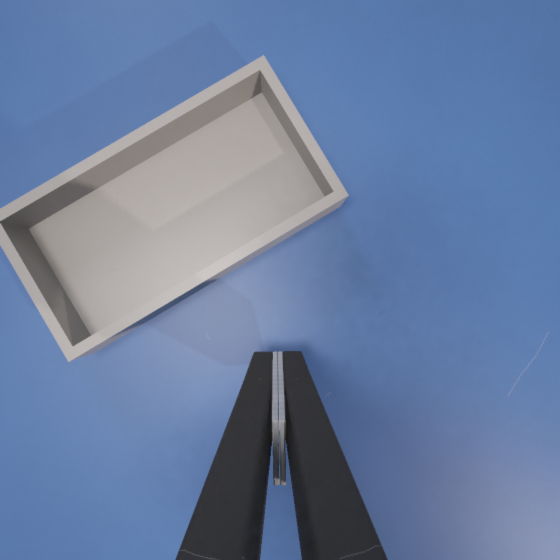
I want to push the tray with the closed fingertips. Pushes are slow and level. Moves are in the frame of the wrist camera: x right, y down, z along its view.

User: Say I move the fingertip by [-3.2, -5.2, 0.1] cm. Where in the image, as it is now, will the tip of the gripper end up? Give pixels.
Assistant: [194, 238]

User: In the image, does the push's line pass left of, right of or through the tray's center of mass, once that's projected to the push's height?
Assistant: Through it

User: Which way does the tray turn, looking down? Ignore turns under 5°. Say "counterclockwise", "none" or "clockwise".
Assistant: none

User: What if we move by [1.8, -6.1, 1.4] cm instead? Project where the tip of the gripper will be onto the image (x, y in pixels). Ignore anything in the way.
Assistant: [322, 220]

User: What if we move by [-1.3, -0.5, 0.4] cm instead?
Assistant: [245, 360]
